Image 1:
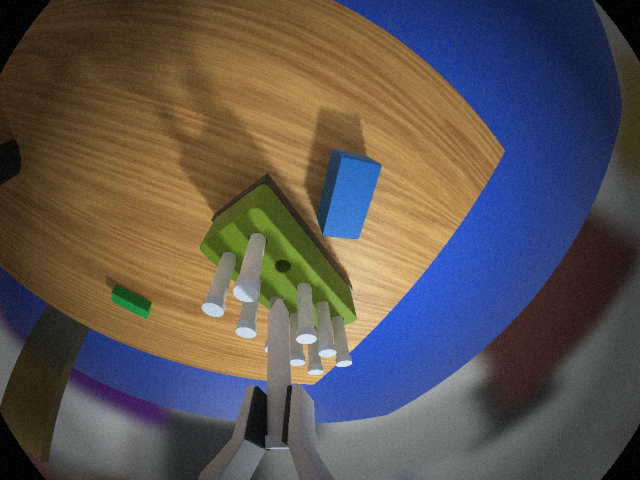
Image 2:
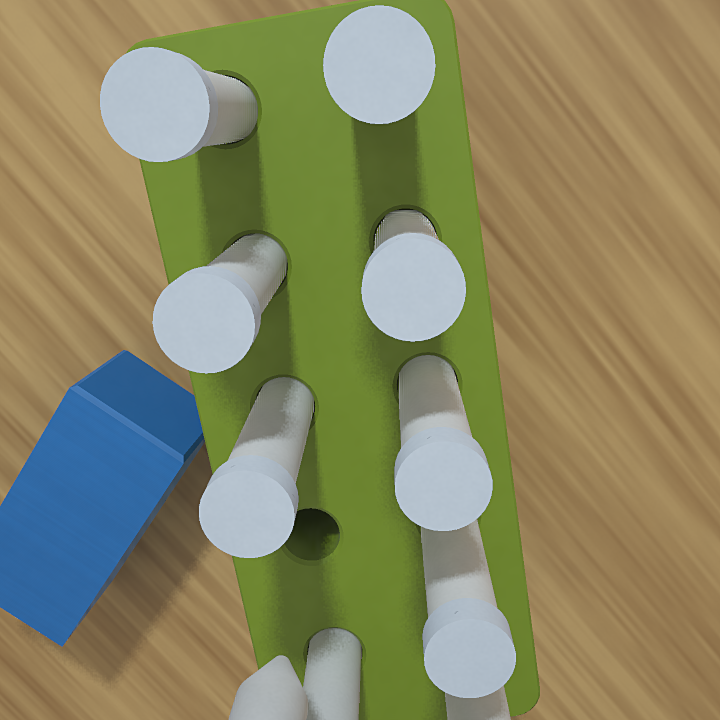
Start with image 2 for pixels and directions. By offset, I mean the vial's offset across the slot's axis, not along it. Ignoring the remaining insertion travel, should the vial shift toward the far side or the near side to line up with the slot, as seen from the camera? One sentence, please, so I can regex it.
It should shift toward the near side.

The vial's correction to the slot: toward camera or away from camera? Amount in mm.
Toward camera, 5.3 mm.

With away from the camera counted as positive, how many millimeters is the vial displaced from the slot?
5.3 mm

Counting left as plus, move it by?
-1.1 mm

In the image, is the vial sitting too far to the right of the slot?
No

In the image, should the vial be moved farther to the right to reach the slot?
Yes
